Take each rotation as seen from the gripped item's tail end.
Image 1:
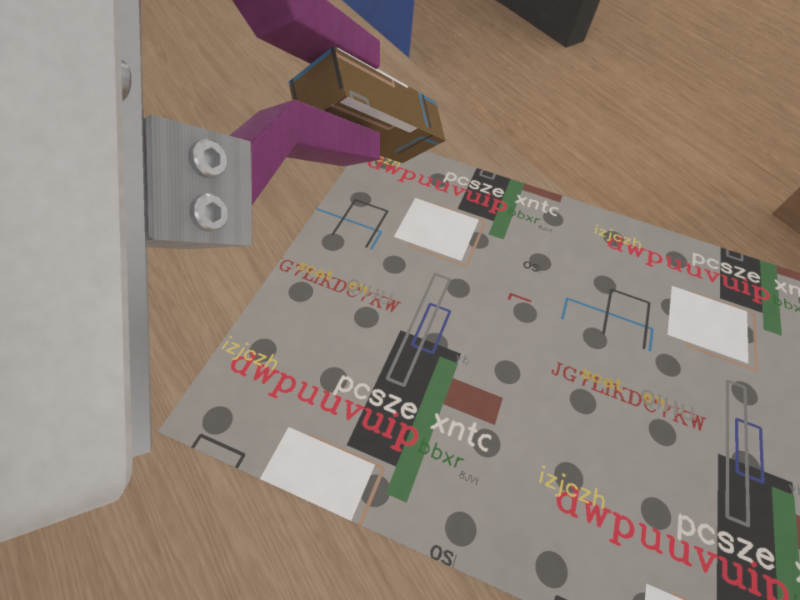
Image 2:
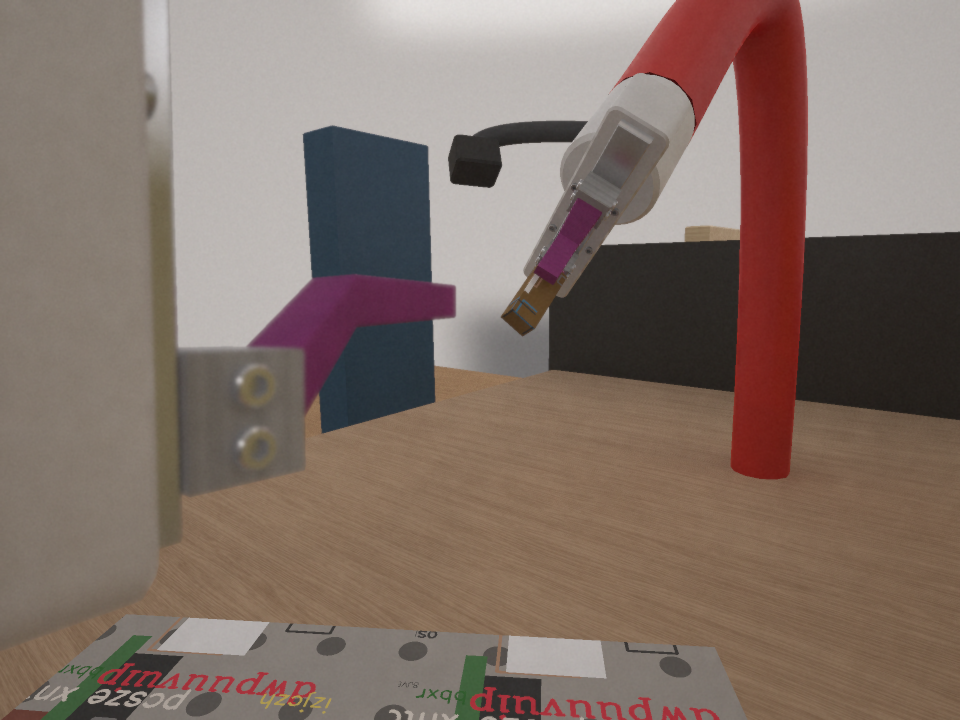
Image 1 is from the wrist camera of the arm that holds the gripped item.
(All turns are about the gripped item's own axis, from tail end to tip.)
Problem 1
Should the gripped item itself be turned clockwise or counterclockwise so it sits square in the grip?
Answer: Clockwise
